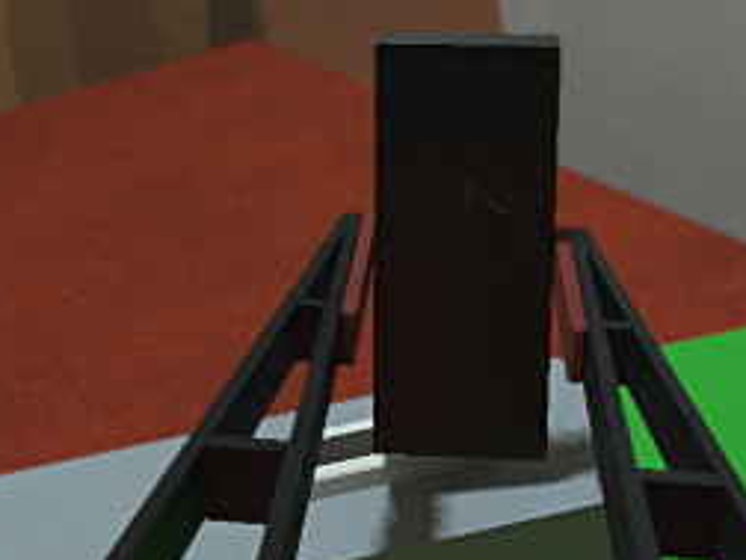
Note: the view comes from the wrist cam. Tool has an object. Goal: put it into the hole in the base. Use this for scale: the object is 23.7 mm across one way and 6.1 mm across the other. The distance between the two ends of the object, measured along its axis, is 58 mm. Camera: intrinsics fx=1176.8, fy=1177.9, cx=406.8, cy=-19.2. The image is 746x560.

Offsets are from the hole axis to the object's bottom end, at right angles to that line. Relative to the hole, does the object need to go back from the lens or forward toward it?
Back from the lens, 8.4 mm.
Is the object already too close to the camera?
Yes
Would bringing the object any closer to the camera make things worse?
Yes
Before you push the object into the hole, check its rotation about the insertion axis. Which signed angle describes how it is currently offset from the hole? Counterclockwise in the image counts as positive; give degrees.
-10°
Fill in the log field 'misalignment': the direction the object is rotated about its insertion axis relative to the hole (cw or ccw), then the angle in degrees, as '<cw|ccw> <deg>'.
cw 10
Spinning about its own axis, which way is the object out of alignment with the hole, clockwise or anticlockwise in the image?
It's out clockwise.
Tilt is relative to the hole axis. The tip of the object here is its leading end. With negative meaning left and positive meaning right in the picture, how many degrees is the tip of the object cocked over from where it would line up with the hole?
-10°
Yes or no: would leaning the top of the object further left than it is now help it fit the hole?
yes
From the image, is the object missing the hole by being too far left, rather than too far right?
No
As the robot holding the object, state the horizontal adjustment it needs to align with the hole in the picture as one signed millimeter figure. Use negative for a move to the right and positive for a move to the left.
+9.3 mm
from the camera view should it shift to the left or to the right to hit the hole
to the left
